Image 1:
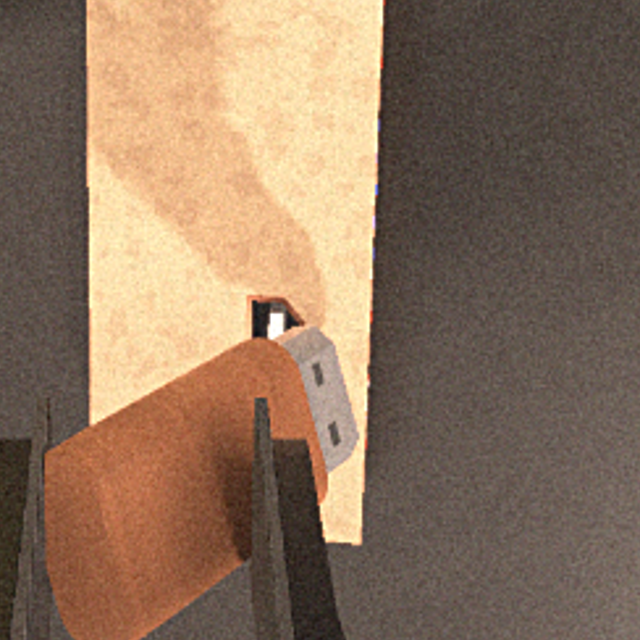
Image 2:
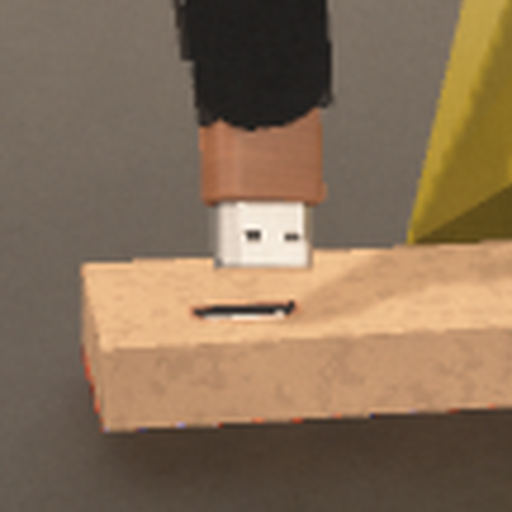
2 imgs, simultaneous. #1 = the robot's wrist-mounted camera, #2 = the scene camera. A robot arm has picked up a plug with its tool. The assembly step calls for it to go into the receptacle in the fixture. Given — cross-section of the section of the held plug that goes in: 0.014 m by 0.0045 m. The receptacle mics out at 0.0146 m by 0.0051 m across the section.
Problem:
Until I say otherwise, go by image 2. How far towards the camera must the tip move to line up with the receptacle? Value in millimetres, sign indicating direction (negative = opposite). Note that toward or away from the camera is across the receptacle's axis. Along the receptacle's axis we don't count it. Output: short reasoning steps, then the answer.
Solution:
Image 2: tip at (266, 269), receptacle at (245, 311)
Image 1: tip at (330, 390), receptacle at (274, 364)
Let g be the gap along the axis, d the offset away from image 2's camera, and s the offset to the right in image 2
s ≈ 2.8 mm
In image 2 it looks 5.8 mm out along the axis: 0.92 g + 0.4 d = 5.8
In image 1 it looks 6.1 mm across the axis (right is positive): -1.0 d = 6.1
Solving: g = 9.0 mm, d = -6.1 mm
Answer: -6.1
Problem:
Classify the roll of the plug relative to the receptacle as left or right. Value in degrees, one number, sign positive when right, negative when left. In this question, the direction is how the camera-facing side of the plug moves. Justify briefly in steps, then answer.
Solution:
Across its tip, its midline runs from (220, 268) to (311, 270)
Matched to the receptacle, that would run from (215, 270) to (316, 268)
So it's rolled about 20° right
Answer: +20
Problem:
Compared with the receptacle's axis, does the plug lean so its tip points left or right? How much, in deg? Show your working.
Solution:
Tip at (266, 269)
10 mm back along its center line: (263, 197)
If it were straight, that would be at (266, 201)
The difference has a component of 2.9 px left
At about 7.38 px/mm, that's 2.9 / 7.38 = 0.4 mm
Its tail end leans asin(0.4 / 10) = 2° that way, so its tip points right
Answer: Right, 2°
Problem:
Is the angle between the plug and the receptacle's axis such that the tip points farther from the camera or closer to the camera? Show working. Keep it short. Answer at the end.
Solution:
If it were straight, the plug would be seen about 67° from end-on
It's seen about 96° from end-on
Its tail end leans 96 - 67 = 29° farther from the camera, so its tip points closer to the camera
Answer: Closer
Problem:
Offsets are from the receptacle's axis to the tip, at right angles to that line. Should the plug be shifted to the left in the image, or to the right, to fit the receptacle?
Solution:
It should be shifted to the left.
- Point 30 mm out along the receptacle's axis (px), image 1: (247, 513)
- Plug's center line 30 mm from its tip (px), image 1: (148, 508)
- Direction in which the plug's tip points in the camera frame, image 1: [0.62, -0.18, 0.77]
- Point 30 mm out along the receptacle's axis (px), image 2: (245, 109)
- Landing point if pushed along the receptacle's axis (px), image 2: (265, 329)
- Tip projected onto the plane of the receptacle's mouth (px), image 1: (334, 351)
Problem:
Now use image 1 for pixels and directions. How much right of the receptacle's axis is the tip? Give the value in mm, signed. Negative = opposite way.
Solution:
+6.2
